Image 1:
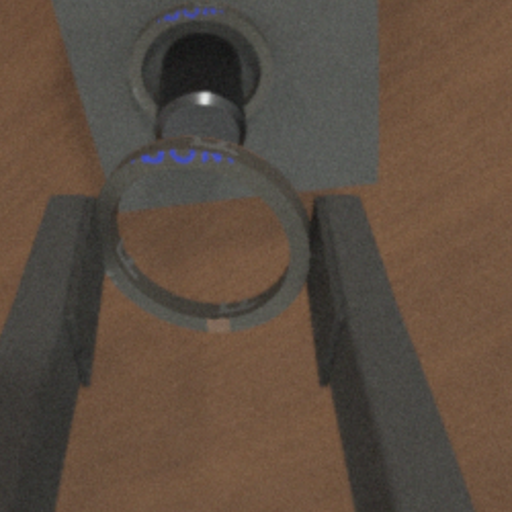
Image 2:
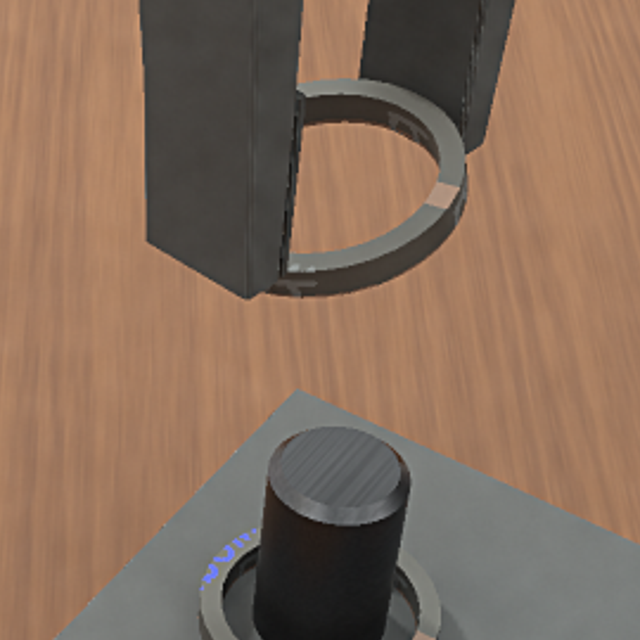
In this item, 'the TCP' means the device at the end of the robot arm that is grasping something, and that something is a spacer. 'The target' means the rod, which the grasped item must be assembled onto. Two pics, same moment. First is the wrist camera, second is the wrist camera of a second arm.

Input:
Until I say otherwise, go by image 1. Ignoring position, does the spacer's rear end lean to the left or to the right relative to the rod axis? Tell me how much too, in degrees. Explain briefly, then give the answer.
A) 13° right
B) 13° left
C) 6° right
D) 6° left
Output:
Leading end at (203, 232)
10 mm back along its center line: (191, 264)
If it were straight, that would be at (203, 270)
The difference has a component of 12.5 px to the left
At about 5.49 px/mm, that's 12.5 / 5.49 = 2.3 mm
Its rear end leans asin(2.3 / 10) = 13° that way, so its leading end points to the right
Answer: B
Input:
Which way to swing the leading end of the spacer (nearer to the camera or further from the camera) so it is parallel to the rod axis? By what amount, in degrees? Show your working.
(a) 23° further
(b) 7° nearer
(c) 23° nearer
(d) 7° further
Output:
Leading end at (203, 232)
10 mm back along its center line: (191, 264)
If it were straight, that would be at (203, 270)
The difference has a component of 4.5 px nearer to the camera
At about 3.83 px/mm, that's 4.5 / 3.83 = 1.2 mm
Its rear end leans asin(1.2 / 10) = 7° that way, so its leading end points further from the camera
Answer: b
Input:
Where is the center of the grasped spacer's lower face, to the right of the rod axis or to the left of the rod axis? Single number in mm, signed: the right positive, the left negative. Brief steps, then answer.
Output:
Leading end at (203, 232), rod at (200, 136)
Gap along the axis ≈ 46.6 mm
Pushed straight on, it lands at (203, 103)
Its miss has a component of 3.1 px to the right
Scale that way ≈ 4.01 px/mm
Offset = 3.1 / 4.01 = 0.8 mm
Answer: 0.8
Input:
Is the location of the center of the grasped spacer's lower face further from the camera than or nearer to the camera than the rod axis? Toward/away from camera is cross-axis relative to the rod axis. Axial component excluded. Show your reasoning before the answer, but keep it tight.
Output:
Image 1: leading end at (203, 232), rod at (200, 136)
Image 2: leading end at (326, 199), rod at (341, 466)
Let g be the gap along the axis, d the offset away from image 1's camera, and s the offset to the right in image 1
s ≈ 0.8 mm
In image 1 it looks 18.6 mm out along the axis: 0.57 g + 0.82 d = 18.6
In image 2 it looks 38.7 mm out along the axis: 0.75 g - 0.36 d + 0.56 s = 38.7
Solving: g = 46.4 mm, d = -9.6 mm
Answer: Nearer
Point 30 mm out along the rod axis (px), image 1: (200, 214)
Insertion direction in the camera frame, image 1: [0.00, -0.72, 0.70]
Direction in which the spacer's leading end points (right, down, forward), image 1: [0.23, -0.61, 0.76]
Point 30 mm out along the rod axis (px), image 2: (362, 320)
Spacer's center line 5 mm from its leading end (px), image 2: (321, 173)
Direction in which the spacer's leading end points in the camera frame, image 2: [0.12, 0.60, 0.79]
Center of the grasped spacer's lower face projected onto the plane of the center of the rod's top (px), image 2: (297, 435)
